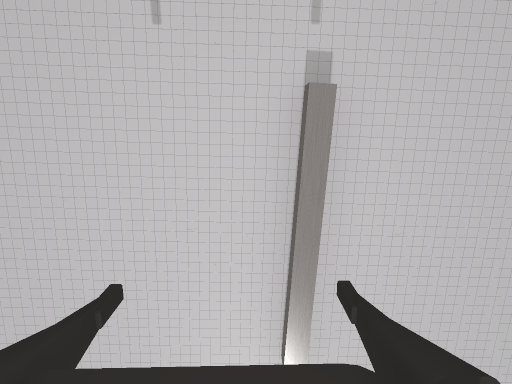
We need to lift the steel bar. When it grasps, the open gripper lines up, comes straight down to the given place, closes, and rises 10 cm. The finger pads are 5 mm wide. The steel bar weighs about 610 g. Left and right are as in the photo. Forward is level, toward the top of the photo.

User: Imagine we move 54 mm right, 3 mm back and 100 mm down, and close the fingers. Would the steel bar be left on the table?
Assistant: No

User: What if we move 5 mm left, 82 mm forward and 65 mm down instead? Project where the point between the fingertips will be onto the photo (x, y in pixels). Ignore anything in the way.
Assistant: (227, 110)

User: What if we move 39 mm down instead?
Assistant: (235, 253)

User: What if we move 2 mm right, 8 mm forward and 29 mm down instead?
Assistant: (237, 248)
